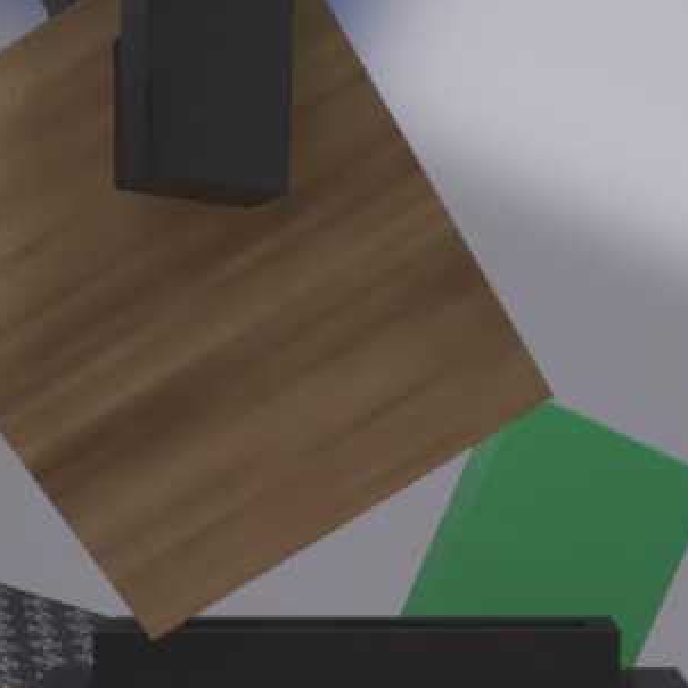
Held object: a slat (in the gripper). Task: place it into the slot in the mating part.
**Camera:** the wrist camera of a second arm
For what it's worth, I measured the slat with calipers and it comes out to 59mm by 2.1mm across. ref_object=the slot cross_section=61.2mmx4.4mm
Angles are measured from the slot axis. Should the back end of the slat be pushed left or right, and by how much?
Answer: Right, 31°
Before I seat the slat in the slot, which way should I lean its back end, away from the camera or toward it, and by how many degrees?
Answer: Away from the camera, by 11 degrees.
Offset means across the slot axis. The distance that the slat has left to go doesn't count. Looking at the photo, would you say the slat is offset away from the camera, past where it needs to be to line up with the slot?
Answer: No
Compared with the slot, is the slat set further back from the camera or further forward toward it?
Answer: Further forward
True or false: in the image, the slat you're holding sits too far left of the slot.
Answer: True
